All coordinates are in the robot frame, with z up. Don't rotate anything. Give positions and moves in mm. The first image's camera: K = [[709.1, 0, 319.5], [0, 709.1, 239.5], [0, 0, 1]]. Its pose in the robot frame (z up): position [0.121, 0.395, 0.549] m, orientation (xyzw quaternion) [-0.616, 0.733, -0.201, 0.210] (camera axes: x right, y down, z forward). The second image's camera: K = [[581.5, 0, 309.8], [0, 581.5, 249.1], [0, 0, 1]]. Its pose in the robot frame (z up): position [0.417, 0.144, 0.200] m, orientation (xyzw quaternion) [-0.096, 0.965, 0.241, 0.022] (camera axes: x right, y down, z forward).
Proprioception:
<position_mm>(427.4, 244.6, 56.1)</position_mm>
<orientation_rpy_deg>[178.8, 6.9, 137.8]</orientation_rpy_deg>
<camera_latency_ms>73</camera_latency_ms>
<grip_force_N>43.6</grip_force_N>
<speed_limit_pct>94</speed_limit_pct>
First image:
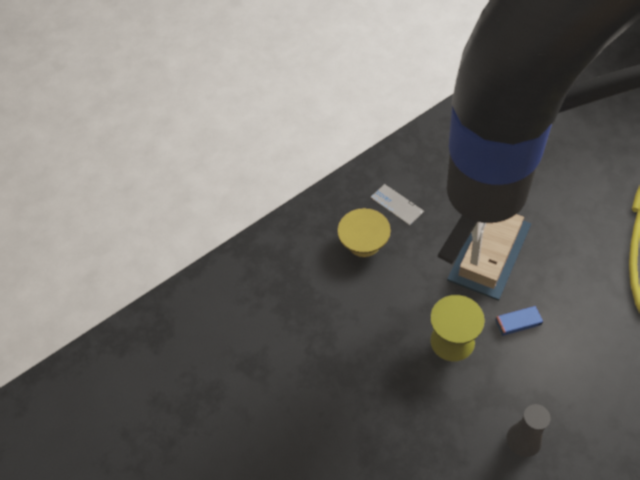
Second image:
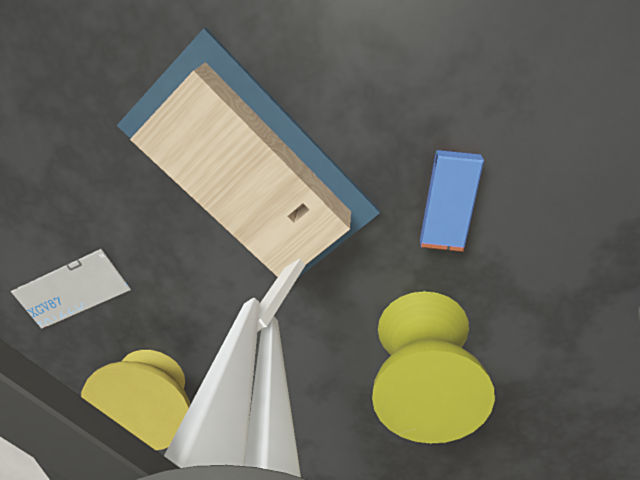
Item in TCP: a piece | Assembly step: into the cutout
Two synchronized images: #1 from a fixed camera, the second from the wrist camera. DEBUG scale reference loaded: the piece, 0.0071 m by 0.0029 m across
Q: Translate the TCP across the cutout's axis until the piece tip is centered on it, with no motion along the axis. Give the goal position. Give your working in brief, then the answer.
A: Now at (427.4, 244.6, 56.1)
Move by (2.5, -17.7, 0.0)
x: 427.4 + 2.5 = 429.9
y: 244.6 - 17.7 = 226.9
z: 56.1 + 0.0 = 56.1
Answer: (429.9, 226.9, 56.1)
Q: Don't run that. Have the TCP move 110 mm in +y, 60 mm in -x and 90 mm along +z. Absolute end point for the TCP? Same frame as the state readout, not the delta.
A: (367.4, 354.6, 146.1)
